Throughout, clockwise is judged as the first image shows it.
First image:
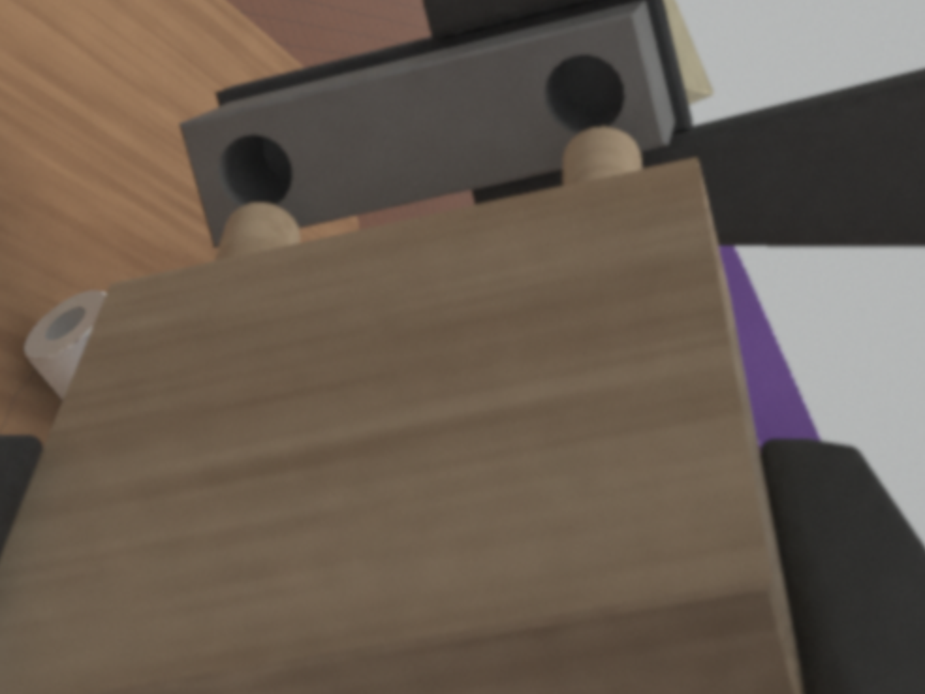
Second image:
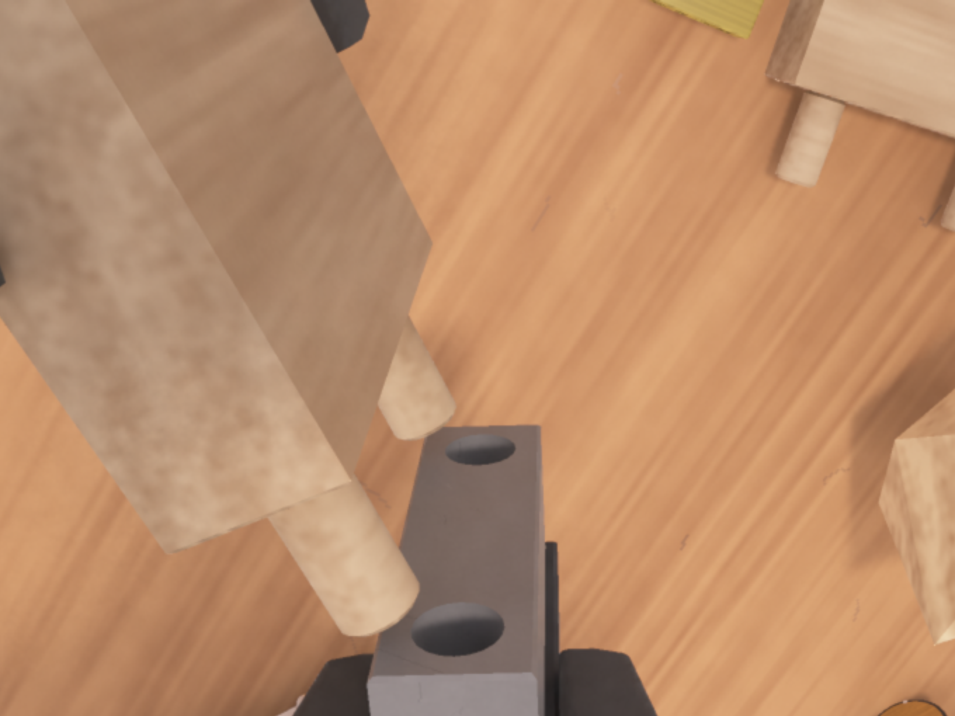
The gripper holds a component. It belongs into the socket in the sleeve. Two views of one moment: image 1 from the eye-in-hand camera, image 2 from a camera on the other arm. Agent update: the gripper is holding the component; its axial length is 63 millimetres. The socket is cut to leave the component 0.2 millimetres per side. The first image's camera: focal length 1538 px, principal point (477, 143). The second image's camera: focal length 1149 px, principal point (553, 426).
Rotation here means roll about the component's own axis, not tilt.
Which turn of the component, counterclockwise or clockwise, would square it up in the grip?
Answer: clockwise
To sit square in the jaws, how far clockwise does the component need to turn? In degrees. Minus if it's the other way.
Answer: 15
